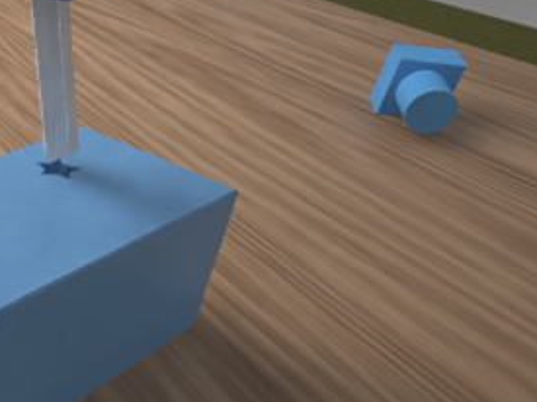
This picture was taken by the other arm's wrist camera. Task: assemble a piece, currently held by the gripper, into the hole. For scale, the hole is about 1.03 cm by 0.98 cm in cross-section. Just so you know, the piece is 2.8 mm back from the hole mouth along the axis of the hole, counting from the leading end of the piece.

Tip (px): [60, 154]
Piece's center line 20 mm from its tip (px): [53, 66]
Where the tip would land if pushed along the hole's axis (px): [59, 165]
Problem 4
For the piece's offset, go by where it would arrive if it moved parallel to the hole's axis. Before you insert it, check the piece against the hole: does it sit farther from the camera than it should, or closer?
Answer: Farther
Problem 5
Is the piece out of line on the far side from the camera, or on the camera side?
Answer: On the far side from the camera, 1.8 mm.
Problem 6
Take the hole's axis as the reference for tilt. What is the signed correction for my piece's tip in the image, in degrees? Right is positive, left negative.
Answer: -12°
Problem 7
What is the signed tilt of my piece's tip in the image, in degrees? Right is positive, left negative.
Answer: 12°
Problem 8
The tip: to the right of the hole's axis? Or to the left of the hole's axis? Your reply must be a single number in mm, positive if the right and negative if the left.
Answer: 0.2
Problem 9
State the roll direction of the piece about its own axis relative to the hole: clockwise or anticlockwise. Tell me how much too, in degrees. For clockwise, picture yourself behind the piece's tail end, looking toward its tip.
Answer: 4 deg clockwise
